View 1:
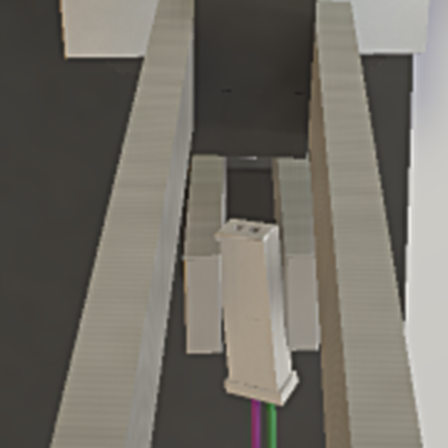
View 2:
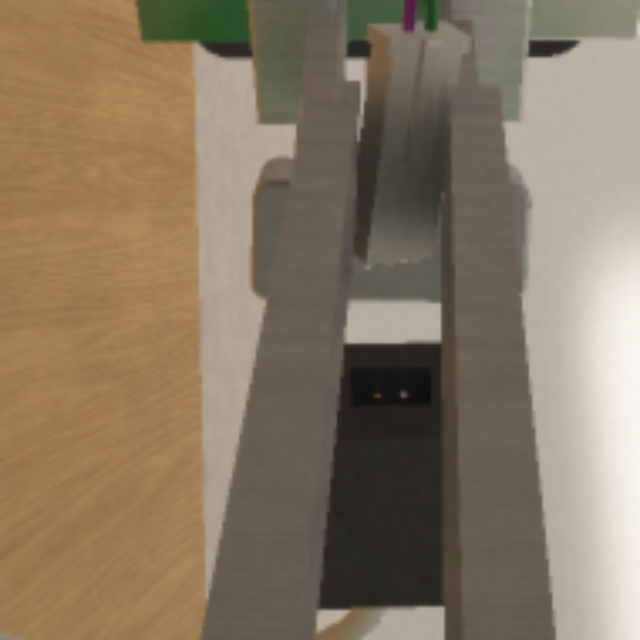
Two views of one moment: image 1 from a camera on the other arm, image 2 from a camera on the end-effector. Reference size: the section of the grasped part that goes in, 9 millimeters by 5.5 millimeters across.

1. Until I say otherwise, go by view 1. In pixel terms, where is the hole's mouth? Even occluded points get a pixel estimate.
[250, 132]
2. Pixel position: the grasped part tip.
[246, 228]
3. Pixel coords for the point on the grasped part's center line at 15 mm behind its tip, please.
[254, 313]
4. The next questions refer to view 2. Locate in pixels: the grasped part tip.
[389, 253]
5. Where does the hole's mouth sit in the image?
[390, 386]
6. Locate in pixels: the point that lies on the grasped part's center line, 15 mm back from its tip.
[404, 138]
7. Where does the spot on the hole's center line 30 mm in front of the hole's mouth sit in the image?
[389, 177]
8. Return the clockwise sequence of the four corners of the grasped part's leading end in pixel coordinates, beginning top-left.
[346, 247], [411, 238], [432, 259], [365, 268]
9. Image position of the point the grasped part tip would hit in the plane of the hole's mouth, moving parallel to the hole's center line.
[389, 334]
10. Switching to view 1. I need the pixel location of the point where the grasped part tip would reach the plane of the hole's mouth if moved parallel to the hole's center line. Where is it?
[248, 162]
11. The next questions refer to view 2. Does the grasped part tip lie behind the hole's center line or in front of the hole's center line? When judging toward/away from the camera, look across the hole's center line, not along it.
behind
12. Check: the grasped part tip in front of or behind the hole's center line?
behind
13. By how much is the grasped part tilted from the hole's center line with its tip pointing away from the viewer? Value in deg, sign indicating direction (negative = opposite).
-12
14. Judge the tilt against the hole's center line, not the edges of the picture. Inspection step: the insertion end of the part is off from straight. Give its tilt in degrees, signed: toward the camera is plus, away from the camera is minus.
12°
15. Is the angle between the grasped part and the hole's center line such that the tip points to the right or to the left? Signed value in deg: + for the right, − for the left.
-7
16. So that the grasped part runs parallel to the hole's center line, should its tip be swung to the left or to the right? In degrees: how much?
right, 7°
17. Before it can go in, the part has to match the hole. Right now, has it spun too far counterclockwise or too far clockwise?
counterclockwise
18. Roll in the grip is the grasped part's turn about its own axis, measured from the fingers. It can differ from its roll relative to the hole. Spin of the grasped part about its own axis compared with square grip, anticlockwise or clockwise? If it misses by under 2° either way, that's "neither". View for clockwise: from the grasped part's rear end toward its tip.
anticlockwise
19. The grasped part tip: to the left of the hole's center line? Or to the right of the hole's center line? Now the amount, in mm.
0.0 mm
